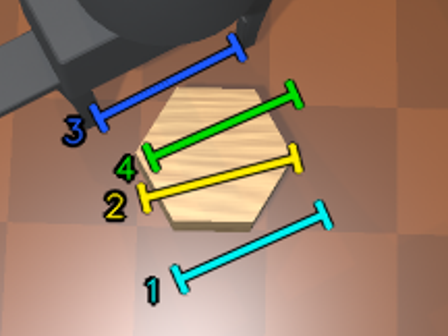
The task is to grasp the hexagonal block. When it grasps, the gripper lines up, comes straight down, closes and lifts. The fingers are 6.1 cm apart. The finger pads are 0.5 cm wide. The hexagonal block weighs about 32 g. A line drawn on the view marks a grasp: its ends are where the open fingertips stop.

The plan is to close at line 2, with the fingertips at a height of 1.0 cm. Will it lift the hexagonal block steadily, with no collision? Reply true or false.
true
